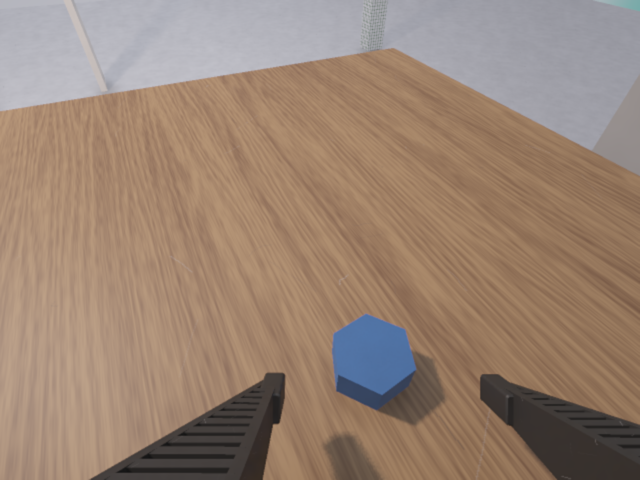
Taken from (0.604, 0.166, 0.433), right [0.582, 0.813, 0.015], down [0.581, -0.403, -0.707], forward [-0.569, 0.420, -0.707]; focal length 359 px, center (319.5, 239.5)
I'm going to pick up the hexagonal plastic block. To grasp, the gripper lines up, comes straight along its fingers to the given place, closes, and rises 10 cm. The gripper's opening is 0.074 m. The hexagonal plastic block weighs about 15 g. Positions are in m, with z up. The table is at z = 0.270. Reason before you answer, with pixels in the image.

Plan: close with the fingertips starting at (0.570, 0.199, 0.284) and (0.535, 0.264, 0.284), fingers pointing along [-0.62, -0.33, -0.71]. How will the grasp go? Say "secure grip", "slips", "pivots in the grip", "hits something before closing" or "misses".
Open fingertips: (331, 427) and (392, 289)
Their height above the table: 0.014 m
Way in: clear.
The fingers overlap it by 0.007 m from their tips.
Width at the pads: 0.032 m
Once gripped, the pads press on it head-on.
Weight: about 15 g
Center of mass: (371, 359)
The pads can hold that.
Answer: secure grip
